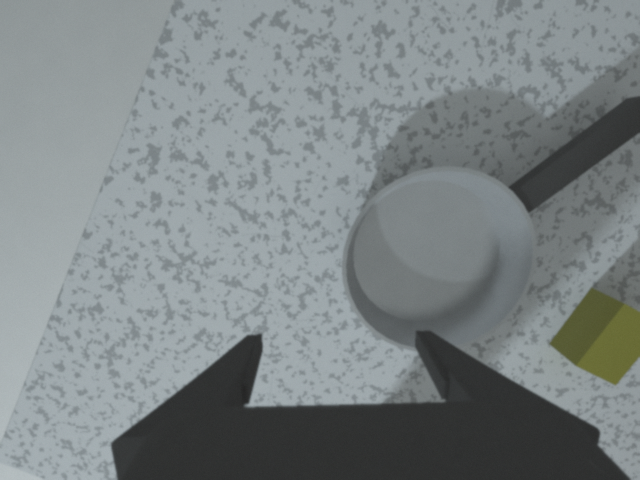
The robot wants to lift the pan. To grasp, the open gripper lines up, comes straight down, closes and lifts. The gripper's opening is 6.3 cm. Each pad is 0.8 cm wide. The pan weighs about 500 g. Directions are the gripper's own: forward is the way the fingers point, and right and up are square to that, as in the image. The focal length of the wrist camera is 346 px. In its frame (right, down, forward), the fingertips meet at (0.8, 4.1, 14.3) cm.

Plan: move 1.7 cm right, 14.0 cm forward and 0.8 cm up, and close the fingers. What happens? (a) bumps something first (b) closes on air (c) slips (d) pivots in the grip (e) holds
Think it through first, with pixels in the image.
Open fingertips: (308, 238) and (387, 237)
Their height above the table: 2.9 cm
Way in: clear.
The fingers overlap it by 0.7 cm from their tips.
Width at the pads: 0.6 cm
Once gripped, the pads press on it about 15° from head-on.
Weight: about 500 g
Center of mass: (437, 250), 8.1 cm horizontally from the middle of where it's gripped
That's more twist than the pads can resist.
Answer: d
